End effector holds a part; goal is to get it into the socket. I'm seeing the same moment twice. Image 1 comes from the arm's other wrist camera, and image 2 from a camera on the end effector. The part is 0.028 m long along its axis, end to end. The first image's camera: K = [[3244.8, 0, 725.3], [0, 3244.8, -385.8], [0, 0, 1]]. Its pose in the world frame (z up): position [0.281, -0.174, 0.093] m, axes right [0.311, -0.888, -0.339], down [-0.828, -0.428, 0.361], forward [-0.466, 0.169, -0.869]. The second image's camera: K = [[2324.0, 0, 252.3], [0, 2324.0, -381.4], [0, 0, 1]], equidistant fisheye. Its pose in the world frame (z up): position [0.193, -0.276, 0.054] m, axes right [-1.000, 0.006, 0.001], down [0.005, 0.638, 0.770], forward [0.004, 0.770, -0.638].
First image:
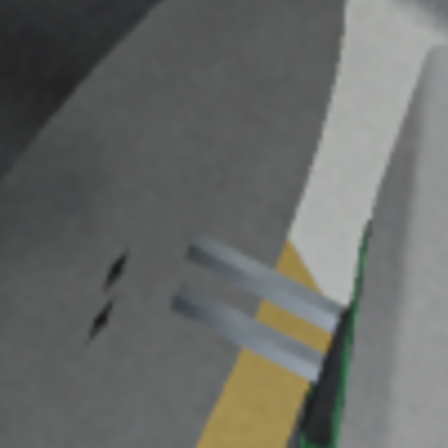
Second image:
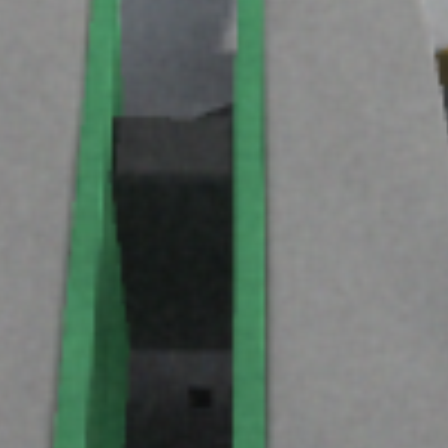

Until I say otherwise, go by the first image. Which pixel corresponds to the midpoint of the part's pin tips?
[184, 270]
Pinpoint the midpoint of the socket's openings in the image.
[108, 296]
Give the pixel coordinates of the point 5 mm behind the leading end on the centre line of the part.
[302, 330]
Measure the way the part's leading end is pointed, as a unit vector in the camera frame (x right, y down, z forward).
[-0.90, -0.42, 0.13]
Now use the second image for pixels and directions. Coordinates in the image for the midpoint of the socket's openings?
[221, 397]
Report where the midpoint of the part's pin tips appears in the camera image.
[187, 368]
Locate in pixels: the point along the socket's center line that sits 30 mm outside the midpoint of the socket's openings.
[210, 181]
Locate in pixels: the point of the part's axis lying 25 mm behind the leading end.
[175, 171]
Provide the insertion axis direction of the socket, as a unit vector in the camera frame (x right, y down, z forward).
[0.01, 0.64, 0.77]
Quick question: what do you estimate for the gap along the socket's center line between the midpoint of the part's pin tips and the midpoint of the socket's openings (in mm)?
2.2 mm
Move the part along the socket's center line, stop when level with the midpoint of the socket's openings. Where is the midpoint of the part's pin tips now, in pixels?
[188, 382]
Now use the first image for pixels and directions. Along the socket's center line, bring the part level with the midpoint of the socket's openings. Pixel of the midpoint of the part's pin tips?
[133, 243]
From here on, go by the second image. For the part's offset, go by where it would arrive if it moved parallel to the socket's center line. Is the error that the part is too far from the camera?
Yes
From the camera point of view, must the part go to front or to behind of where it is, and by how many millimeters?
To front, 1.1 mm
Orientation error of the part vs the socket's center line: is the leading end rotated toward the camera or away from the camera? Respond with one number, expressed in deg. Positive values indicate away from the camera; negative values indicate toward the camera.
-2.1
